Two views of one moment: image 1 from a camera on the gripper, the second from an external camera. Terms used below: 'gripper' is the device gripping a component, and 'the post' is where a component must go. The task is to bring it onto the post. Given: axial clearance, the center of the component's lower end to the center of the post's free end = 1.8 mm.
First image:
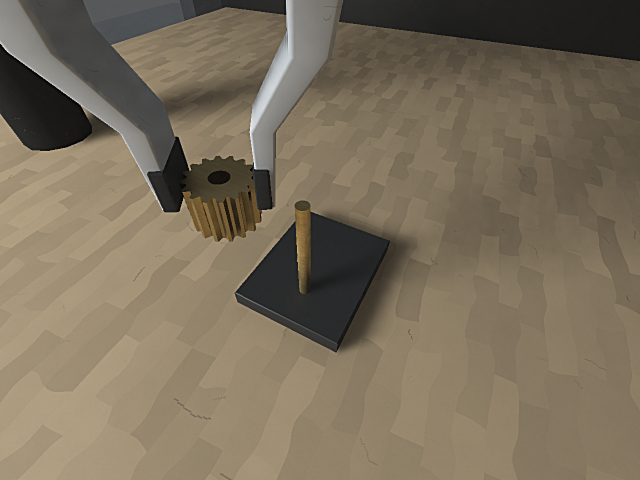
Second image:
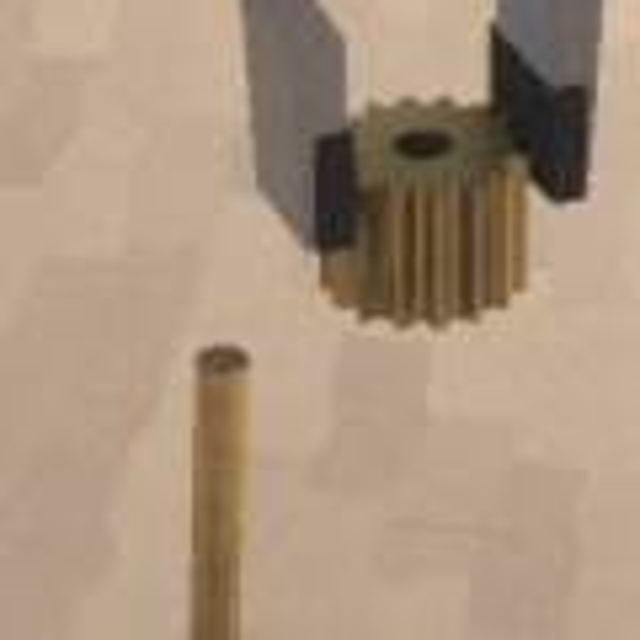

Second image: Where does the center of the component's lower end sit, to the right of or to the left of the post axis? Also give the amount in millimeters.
Right, 25.9 mm
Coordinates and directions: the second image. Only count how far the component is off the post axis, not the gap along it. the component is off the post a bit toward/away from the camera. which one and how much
away, 17.9 mm
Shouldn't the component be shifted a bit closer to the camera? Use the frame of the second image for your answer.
Yes
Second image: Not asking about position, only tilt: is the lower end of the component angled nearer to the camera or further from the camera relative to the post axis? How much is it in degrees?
Nearer, 1.2°
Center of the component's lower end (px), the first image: (228, 216)
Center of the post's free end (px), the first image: (302, 205)
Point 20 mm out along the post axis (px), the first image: (301, 166)
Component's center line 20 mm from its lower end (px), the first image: (219, 177)
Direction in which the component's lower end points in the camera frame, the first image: [-0.05, 0.65, 0.75]
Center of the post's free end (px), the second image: (222, 358)
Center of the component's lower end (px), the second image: (424, 278)
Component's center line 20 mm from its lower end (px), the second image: (422, 144)
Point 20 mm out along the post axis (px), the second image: (225, 224)
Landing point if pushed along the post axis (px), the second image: (423, 290)
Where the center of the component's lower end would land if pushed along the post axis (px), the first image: (229, 220)
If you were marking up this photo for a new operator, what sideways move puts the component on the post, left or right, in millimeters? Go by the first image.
Right, 31.3 mm
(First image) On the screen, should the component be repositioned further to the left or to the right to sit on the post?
It should be repositioned further to the right.
